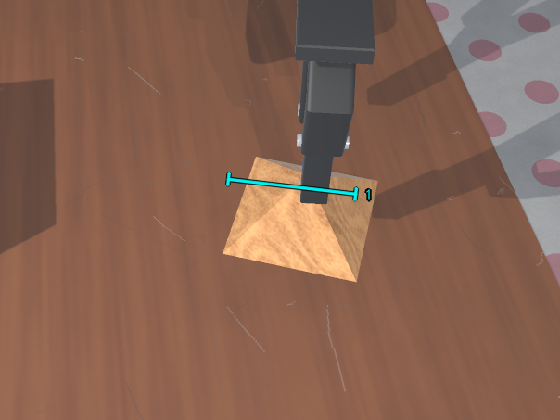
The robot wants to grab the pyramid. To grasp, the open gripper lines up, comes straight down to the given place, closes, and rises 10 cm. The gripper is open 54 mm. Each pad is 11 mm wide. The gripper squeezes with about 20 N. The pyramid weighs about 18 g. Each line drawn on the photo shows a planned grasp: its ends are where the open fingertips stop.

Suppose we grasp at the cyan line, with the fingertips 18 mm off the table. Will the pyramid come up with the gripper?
No
